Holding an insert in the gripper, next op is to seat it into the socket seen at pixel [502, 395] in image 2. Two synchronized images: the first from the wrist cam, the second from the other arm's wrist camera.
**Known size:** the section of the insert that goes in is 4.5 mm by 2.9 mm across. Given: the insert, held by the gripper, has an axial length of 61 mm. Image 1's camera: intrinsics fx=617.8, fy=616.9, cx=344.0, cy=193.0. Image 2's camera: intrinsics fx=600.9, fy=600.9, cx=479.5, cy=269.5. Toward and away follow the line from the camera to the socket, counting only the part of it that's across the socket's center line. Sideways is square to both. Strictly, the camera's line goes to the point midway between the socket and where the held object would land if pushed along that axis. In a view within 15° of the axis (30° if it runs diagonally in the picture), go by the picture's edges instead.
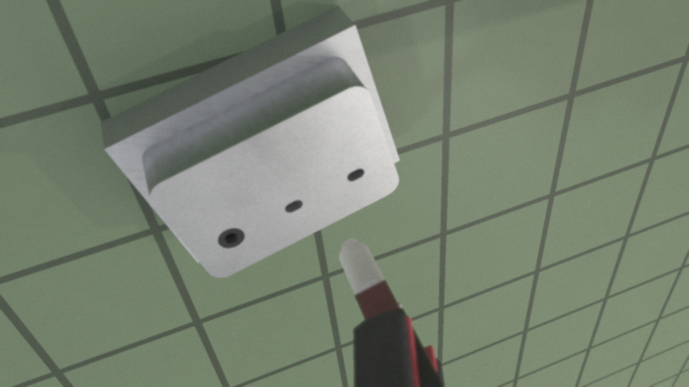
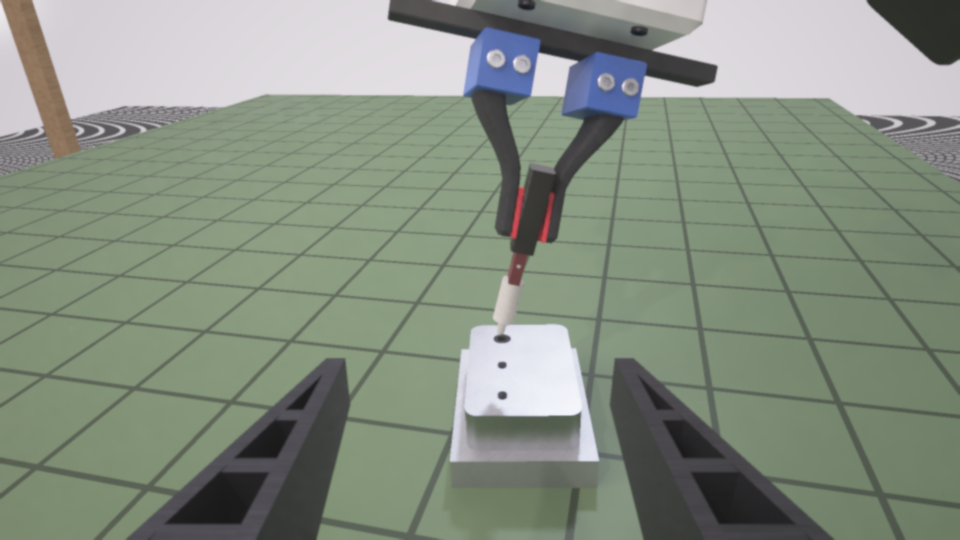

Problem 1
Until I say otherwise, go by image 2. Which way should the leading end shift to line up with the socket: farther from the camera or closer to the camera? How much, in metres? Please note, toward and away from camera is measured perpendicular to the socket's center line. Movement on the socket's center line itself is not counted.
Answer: 0.010 m closer
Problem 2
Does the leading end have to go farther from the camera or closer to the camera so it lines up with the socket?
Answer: Closer
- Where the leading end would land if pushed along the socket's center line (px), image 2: (501, 378)
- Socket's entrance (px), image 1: (355, 175)
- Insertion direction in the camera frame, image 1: [-0.36, -0.62, 0.70]
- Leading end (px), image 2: (500, 331)
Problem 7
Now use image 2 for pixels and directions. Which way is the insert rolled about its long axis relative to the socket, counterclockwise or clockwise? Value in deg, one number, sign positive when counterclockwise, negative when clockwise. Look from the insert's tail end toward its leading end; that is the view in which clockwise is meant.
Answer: +1
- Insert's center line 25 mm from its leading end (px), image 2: (516, 269)
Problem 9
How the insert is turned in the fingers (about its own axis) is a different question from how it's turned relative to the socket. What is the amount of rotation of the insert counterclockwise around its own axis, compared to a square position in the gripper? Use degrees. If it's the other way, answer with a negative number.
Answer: -8
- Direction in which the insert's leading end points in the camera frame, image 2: [-0.21, 0.89, 0.40]
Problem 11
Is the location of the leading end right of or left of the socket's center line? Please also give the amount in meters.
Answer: 0.000 m
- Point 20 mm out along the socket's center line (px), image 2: (501, 347)
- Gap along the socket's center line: 0.020 m
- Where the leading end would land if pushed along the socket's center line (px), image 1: (322, 193)
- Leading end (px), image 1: (348, 243)
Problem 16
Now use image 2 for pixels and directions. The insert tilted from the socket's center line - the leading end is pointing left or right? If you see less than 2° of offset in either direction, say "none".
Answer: Left
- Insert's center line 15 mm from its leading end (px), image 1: (365, 278)
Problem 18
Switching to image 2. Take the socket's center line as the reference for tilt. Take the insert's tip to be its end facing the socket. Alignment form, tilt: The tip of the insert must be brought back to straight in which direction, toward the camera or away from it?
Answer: The tip must be brought back 2° away from the camera.
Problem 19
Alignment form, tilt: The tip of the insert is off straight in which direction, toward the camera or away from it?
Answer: The tip is off straight by 2° toward the camera.
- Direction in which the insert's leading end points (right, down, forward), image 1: [-0.25, -0.47, 0.85]
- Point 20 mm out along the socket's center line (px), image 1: (385, 223)
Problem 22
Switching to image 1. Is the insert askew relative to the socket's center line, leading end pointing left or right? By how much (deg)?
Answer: 1° right
